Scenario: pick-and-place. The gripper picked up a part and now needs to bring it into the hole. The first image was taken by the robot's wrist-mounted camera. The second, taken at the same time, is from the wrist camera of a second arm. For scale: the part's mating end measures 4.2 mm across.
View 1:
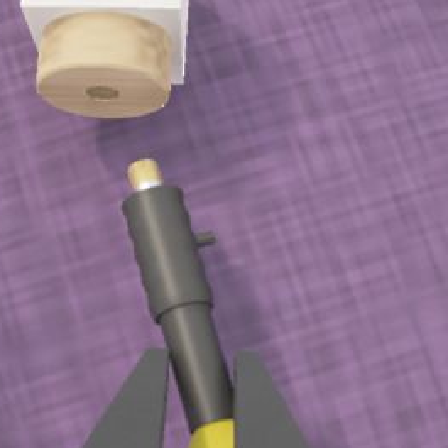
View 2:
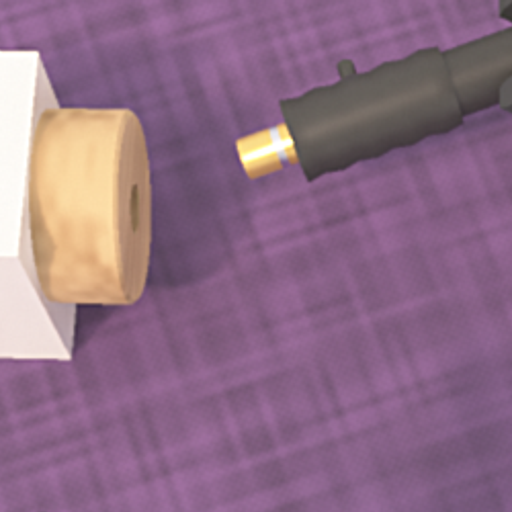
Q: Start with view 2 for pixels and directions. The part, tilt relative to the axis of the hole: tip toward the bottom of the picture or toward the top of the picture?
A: down

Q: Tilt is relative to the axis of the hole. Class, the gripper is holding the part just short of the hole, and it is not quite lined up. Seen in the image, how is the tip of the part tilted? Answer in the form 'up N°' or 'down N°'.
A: down 21°

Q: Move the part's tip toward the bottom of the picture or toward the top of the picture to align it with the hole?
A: down

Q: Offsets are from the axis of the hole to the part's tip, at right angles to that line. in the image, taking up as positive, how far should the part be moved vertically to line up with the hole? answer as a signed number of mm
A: -5.0 mm

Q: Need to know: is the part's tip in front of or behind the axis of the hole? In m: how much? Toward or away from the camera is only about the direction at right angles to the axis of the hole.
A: 0.0039 m behind

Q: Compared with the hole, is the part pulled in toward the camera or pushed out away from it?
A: Pushed out

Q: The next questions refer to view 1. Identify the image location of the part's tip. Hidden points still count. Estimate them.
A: [142, 167]

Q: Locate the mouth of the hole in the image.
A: [102, 93]

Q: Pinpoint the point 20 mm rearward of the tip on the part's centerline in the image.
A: [179, 298]

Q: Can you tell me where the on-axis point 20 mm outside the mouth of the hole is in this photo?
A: [90, 230]

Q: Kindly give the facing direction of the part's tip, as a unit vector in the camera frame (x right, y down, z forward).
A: [-0.25, -0.92, 0.29]

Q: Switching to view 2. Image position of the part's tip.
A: [243, 160]

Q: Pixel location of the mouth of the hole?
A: [135, 208]

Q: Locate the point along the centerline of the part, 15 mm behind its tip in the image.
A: [383, 109]

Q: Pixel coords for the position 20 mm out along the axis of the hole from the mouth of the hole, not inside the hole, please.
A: [336, 213]

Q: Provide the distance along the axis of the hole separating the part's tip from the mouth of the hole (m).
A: 0.0103

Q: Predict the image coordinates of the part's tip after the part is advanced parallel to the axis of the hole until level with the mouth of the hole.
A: [141, 157]

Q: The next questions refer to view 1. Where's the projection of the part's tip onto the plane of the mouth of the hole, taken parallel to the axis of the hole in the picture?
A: [147, 98]
